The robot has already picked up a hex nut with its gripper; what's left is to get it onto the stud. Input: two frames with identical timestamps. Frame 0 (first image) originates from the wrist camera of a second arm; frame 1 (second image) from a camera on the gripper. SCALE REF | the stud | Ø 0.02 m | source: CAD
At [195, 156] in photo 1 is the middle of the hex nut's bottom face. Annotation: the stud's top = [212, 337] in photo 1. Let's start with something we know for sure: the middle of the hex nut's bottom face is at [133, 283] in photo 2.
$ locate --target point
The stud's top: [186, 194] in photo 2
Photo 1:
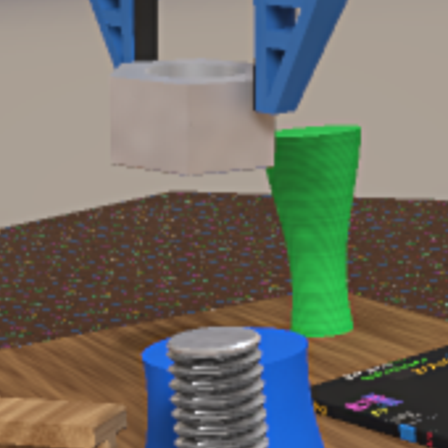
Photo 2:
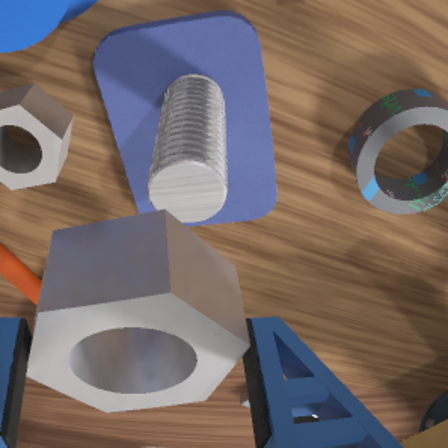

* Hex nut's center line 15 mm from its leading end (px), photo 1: [195, 81]
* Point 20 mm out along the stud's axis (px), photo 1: [204, 240]
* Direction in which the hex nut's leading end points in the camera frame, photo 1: [-0.01, 0.92, 0.40]
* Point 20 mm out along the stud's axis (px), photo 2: [181, 252]
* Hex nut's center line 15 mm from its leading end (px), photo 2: [132, 353]
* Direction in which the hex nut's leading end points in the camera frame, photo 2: [0.00, -0.62, 0.78]
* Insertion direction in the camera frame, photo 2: [0.14, -0.61, 0.78]
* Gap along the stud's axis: 35.5 mm
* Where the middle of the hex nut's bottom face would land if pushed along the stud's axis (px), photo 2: [154, 169]
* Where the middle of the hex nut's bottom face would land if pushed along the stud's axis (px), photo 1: [210, 325]
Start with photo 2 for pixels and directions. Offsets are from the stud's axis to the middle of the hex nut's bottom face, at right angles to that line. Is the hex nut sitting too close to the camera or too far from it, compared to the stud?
Too close
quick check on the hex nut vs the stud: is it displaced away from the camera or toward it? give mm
toward the camera, 6.0 mm
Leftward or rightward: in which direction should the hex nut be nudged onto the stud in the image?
Rightward
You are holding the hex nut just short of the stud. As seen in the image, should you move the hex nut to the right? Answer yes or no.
Yes
